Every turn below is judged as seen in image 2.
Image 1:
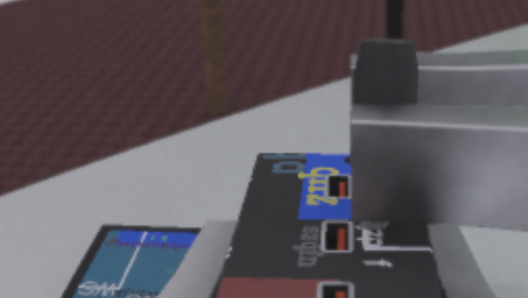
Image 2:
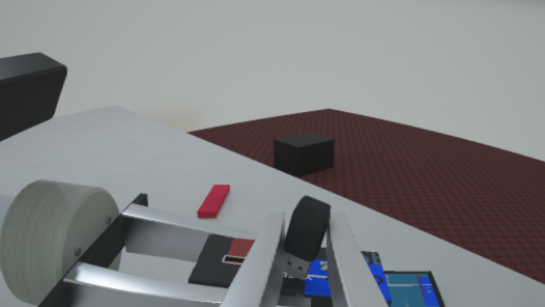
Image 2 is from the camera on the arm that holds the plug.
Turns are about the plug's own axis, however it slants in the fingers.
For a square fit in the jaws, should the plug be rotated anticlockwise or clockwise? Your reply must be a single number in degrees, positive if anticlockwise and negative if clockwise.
20
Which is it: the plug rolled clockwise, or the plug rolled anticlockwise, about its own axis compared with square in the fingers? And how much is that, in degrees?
clockwise, 20 degrees
